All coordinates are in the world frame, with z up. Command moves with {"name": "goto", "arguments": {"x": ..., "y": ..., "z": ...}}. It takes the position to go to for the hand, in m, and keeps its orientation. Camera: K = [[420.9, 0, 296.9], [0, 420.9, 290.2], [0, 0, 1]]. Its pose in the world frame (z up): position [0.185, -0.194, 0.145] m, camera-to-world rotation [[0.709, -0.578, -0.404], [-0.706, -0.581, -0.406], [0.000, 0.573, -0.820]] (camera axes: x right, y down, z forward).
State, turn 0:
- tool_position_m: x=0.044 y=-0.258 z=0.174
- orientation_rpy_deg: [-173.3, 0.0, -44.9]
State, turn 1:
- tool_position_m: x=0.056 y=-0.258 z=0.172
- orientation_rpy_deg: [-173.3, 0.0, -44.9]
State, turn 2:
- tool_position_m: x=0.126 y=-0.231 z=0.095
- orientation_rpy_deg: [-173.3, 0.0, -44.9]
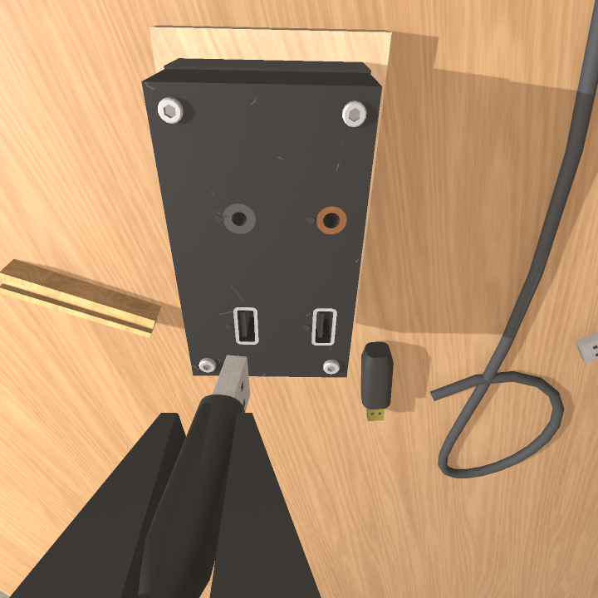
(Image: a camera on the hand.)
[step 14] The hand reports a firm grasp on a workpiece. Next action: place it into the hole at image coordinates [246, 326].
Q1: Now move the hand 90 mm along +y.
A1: {"name": "goto", "arguments": {"x": 0.126, "y": -0.141, "z": 0.095}}
